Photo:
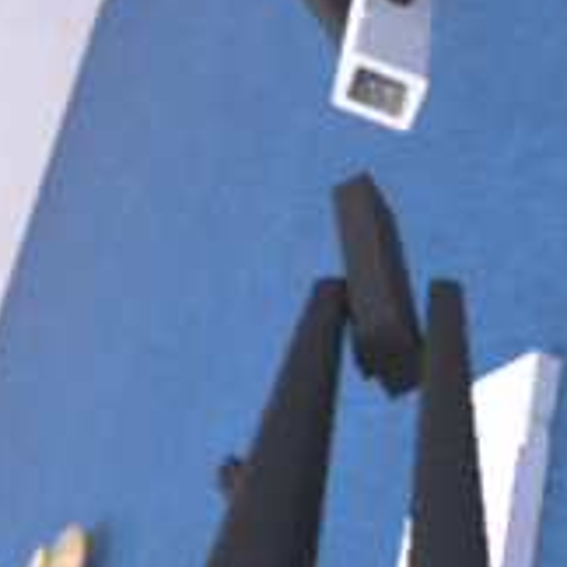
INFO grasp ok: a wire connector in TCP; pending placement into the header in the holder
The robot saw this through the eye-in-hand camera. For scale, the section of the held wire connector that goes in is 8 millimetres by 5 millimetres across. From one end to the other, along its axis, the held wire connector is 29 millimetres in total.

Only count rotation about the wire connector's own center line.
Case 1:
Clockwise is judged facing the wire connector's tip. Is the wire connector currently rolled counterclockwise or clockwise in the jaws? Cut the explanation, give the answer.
Clockwise
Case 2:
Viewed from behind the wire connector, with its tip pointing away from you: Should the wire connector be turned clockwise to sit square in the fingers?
Yes
